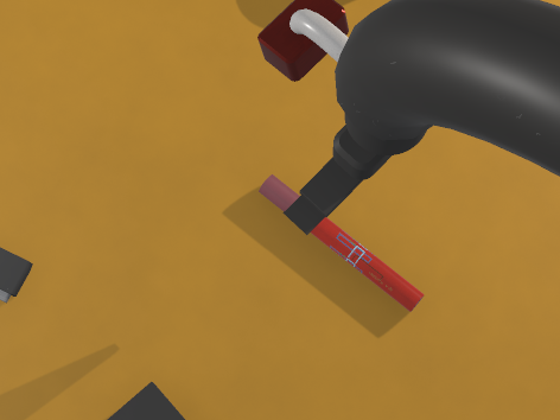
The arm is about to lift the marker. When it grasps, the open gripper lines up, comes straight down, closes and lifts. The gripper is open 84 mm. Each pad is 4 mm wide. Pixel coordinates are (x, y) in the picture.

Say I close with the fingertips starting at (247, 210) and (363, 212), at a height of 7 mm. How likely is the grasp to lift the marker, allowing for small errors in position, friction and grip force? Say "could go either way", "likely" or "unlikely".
could go either way
